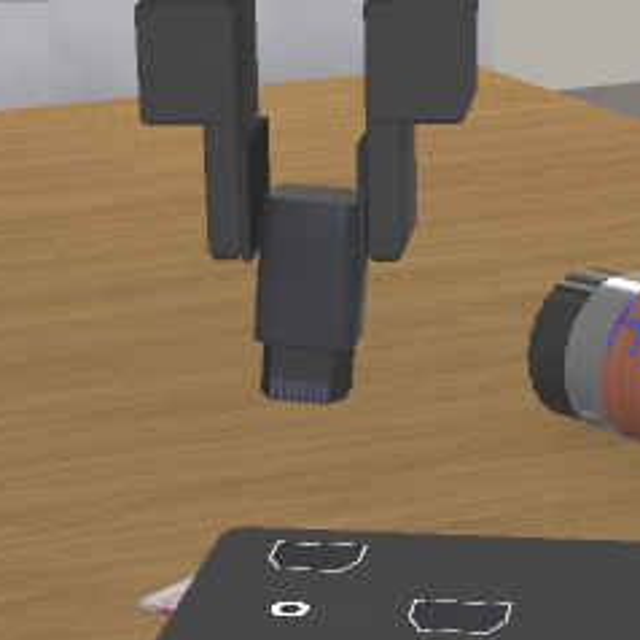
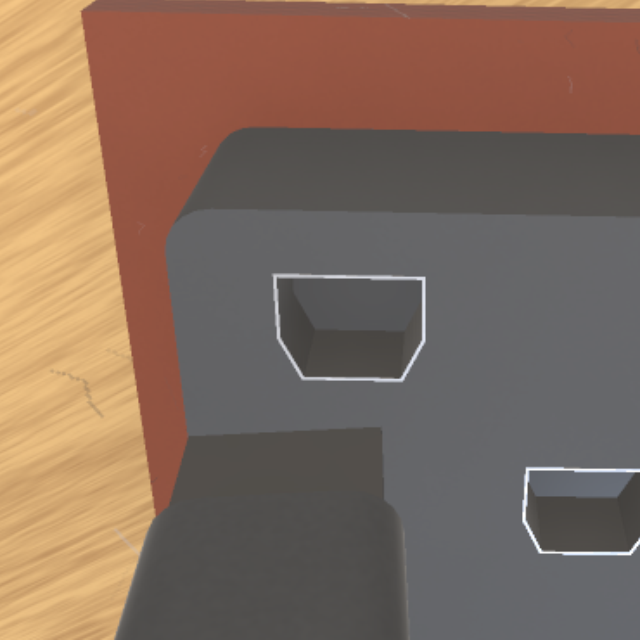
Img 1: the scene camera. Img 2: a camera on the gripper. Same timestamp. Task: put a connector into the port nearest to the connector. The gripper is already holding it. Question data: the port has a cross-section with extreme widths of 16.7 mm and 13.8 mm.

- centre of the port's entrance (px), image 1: (315, 556)
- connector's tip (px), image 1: (304, 393)
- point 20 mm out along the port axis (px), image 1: (313, 456)
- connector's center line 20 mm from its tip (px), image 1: (311, 287)
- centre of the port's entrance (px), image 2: (350, 329)
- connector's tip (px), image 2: (291, 492)
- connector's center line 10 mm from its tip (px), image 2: (281, 576)
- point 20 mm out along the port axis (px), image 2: (331, 439)
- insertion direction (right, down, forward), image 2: [0.00, -0.44, 0.90]
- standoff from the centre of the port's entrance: 31.1 mm
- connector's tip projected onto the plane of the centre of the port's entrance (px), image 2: (331, 306)
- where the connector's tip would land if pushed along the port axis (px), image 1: (307, 550)
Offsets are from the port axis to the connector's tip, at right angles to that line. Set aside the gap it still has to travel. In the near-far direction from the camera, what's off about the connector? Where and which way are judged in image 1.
It's too far from the camera.
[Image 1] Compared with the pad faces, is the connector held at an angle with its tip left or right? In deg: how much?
5 deg left
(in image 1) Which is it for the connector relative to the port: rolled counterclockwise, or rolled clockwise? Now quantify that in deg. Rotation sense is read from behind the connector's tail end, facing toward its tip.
1 deg counterclockwise
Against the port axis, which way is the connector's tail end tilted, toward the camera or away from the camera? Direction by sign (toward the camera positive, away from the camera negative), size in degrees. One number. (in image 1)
-2
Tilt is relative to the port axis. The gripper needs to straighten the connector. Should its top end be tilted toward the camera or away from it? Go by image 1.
toward
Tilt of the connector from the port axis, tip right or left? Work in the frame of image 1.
left
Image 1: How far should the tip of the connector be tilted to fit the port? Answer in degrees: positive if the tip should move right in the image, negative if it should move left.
+5°
